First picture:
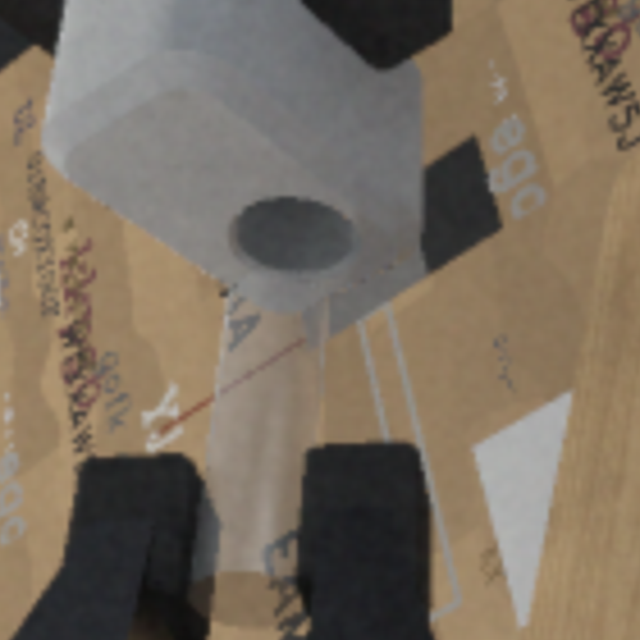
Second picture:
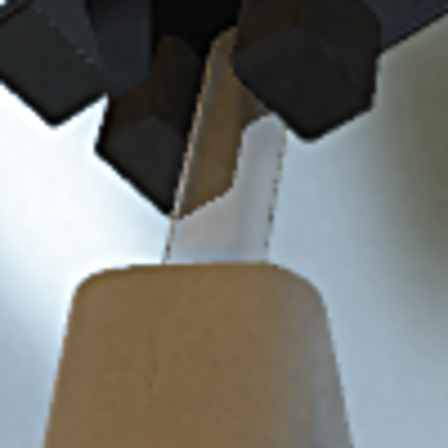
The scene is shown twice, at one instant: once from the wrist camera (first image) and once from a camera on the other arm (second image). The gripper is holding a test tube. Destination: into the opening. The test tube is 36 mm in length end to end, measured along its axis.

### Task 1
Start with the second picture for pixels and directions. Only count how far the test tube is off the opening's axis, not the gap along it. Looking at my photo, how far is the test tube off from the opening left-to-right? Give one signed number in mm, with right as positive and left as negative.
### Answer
-1.9 mm
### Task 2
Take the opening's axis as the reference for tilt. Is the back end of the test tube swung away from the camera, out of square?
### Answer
Yes
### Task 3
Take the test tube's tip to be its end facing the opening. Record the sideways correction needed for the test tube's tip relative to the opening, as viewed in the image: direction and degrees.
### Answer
Right, 3°
